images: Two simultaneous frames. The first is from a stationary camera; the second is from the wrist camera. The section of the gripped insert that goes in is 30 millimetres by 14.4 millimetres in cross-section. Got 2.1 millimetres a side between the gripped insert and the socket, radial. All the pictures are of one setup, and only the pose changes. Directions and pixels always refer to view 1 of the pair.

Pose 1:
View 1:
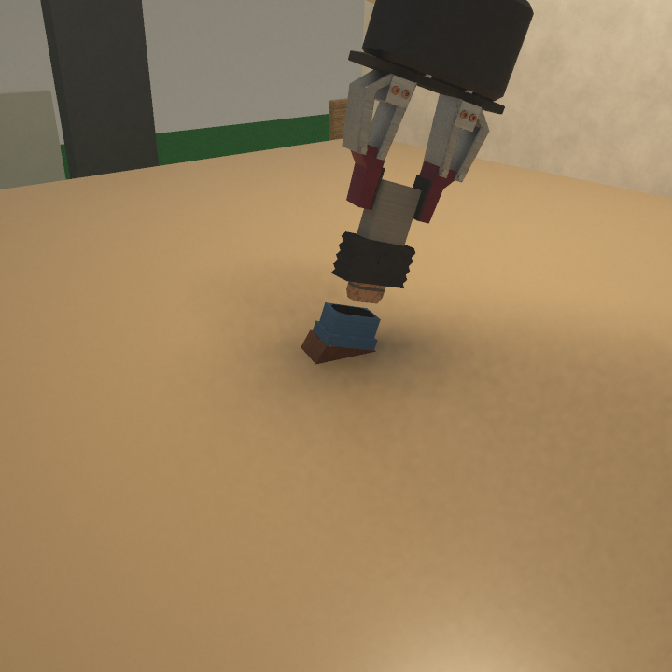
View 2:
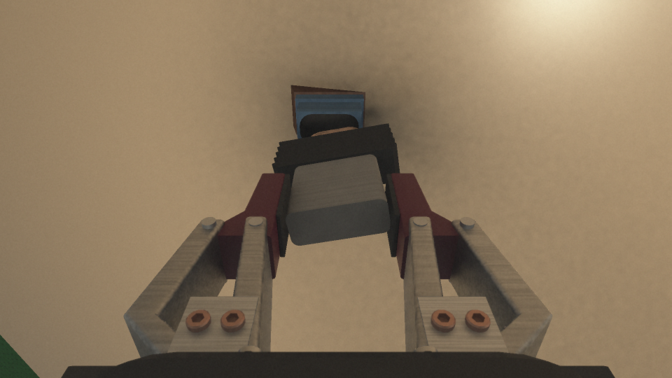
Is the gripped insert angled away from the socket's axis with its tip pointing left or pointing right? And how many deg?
1° right
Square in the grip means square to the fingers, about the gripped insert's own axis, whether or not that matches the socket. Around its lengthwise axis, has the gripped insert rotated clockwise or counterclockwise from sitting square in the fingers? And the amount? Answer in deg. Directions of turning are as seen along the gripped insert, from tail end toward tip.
10° counterclockwise
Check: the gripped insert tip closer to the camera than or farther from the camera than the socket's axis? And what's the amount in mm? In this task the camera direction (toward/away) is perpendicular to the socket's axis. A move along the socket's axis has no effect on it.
0.7 mm farther
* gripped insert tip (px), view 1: [362, 300]
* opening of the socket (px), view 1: [352, 310]

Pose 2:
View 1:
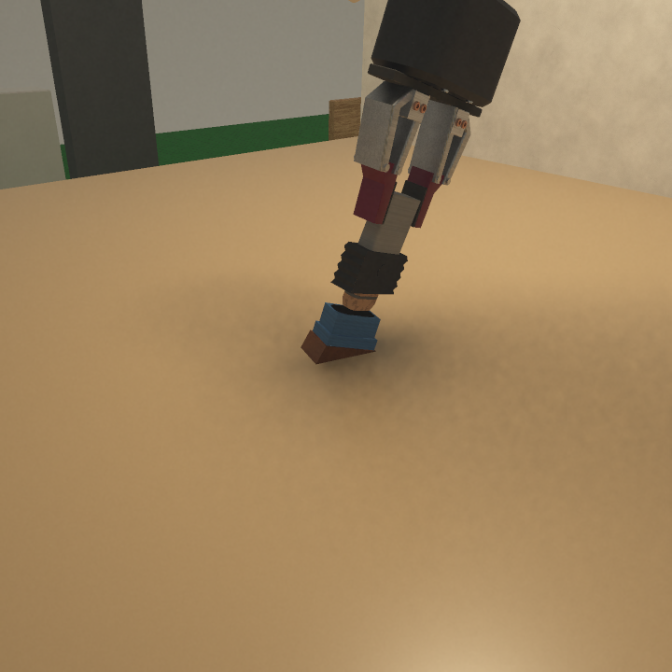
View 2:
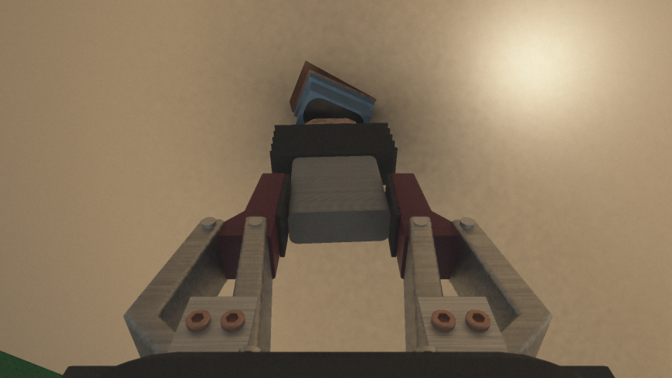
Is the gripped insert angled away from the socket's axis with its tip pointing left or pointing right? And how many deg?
3° left
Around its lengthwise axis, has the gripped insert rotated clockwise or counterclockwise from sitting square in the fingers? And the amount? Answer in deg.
0°
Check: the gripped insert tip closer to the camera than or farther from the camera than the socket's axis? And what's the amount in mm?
2.8 mm closer
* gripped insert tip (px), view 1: [356, 307]
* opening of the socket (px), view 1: [352, 310]

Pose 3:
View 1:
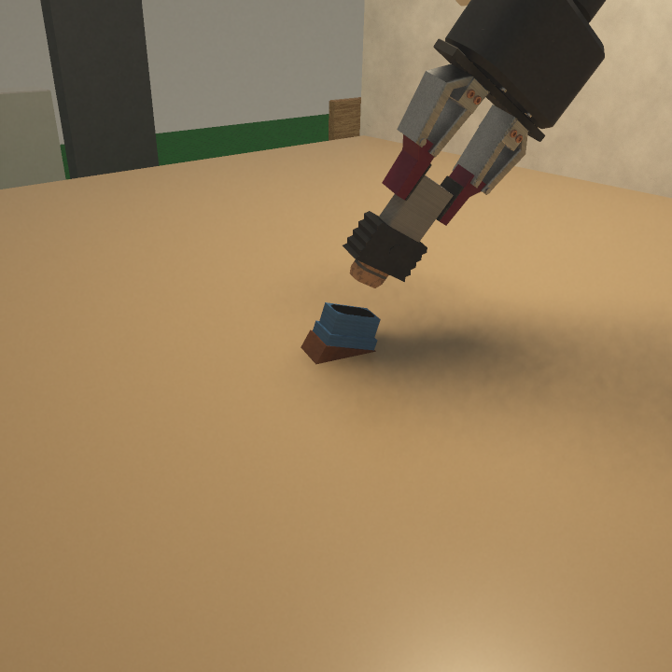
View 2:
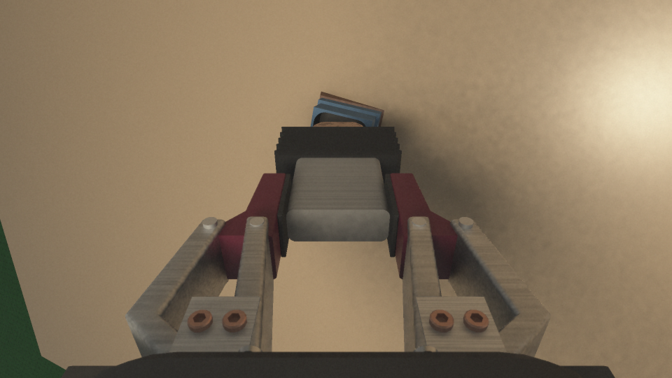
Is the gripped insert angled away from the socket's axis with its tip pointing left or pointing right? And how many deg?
17° left
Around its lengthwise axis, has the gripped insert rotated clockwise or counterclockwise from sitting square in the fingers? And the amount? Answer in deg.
0°
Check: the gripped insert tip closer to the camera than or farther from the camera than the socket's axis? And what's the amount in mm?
6.3 mm farther
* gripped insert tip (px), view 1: [362, 280]
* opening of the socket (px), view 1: [352, 310]

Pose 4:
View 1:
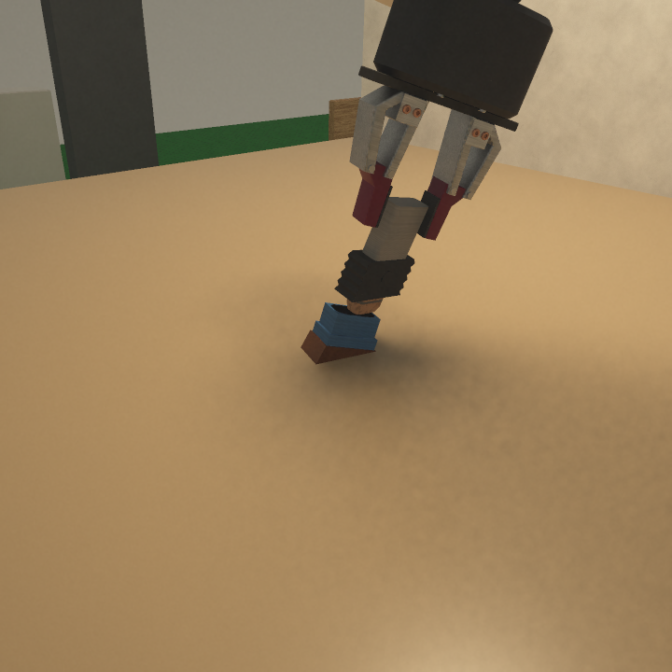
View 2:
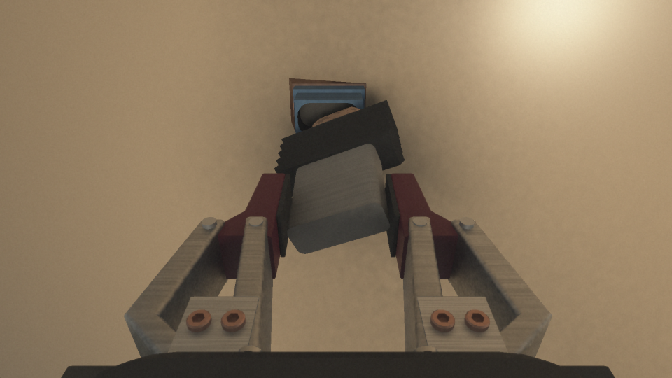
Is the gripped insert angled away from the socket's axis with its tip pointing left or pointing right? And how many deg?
5° left
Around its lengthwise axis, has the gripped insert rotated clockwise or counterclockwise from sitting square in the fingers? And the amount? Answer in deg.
22° counterclockwise
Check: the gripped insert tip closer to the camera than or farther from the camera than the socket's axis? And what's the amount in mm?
2.9 mm farther
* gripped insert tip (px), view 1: [361, 309]
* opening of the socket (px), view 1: [352, 310]

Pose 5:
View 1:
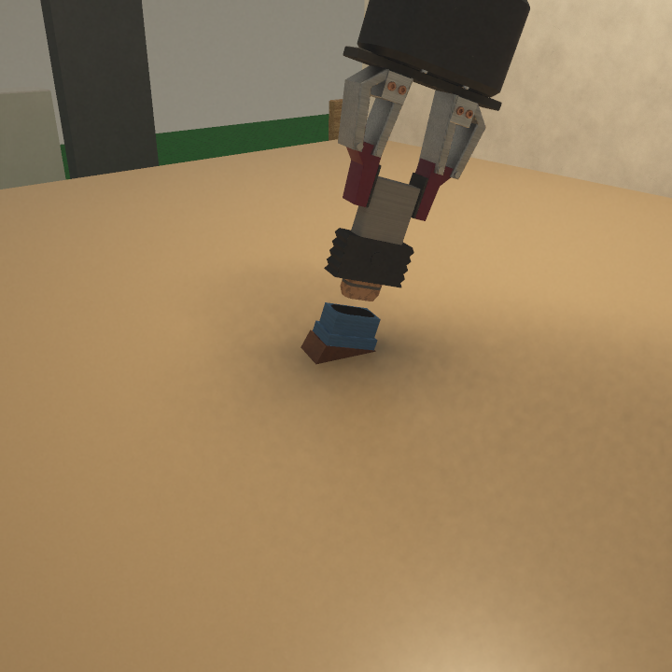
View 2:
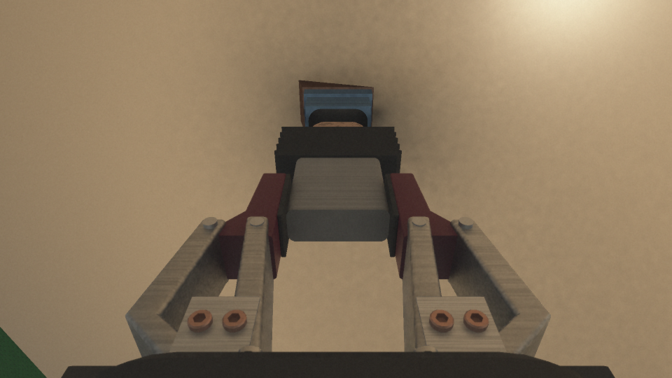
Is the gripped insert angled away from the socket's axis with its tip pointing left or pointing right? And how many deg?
0°
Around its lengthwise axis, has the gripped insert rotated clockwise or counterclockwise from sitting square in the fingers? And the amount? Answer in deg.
0°
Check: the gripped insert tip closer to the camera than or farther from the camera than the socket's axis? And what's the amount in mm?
0.0 mm
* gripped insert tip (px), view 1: [357, 297]
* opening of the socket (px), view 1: [352, 310]

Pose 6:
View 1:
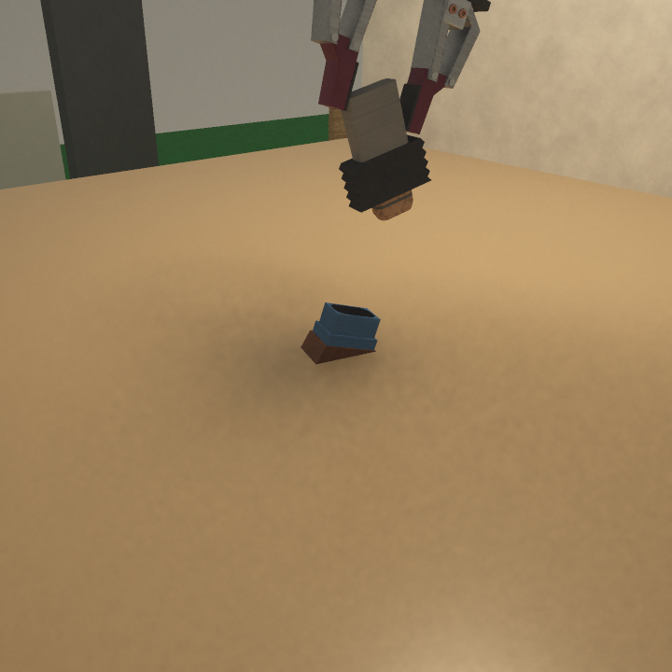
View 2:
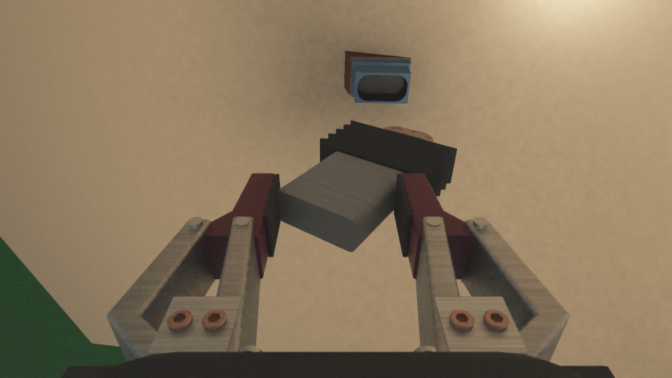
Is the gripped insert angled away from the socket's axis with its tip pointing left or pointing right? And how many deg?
29° right
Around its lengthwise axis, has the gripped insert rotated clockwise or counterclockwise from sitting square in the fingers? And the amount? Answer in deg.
1° clockwise
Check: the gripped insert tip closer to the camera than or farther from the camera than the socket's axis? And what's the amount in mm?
4.7 mm farther
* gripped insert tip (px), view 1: [394, 212]
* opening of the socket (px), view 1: [352, 310]
